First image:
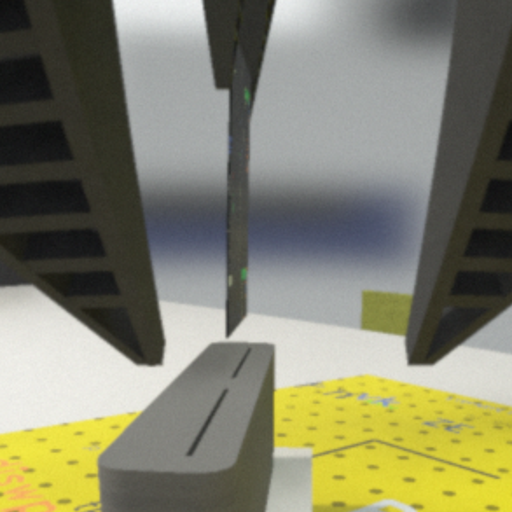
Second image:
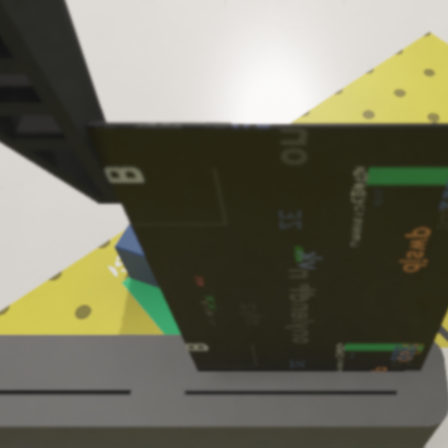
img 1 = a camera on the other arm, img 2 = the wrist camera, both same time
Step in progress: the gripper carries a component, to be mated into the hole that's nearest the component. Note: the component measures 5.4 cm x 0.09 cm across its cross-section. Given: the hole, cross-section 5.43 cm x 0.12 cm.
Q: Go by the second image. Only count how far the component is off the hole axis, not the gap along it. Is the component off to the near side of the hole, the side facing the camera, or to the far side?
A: far
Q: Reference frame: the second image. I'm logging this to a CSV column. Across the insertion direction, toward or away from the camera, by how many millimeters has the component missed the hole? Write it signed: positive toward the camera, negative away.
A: -2.1
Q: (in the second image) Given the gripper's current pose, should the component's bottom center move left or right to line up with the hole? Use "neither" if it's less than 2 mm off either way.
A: left
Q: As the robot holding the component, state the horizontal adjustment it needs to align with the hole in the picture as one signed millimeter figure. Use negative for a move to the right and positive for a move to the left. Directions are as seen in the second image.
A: +4.6 mm
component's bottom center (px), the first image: (237, 325)
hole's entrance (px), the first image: (242, 361)
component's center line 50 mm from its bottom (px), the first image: (239, 168)
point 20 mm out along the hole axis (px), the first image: (243, 297)
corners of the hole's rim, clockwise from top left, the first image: (248, 348), (252, 348), (235, 377), (231, 377)
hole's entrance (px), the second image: (291, 392)
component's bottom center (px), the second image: (309, 370)
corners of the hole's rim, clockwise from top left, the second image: (189, 390), (392, 390), (392, 394), (188, 394)
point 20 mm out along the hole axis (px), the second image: (289, 364)
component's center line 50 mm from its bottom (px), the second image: (309, 269)
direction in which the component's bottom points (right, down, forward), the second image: [-0.01, 0.55, 0.83]
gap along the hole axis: 10.5 mm
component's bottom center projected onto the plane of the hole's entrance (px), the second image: (309, 384)
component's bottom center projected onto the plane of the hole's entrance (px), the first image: (237, 358)
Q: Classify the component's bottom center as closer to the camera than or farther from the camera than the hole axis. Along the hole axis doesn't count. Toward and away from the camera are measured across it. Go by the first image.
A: farther
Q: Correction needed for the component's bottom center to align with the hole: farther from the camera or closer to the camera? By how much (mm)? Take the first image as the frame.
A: closer, 4.8 mm
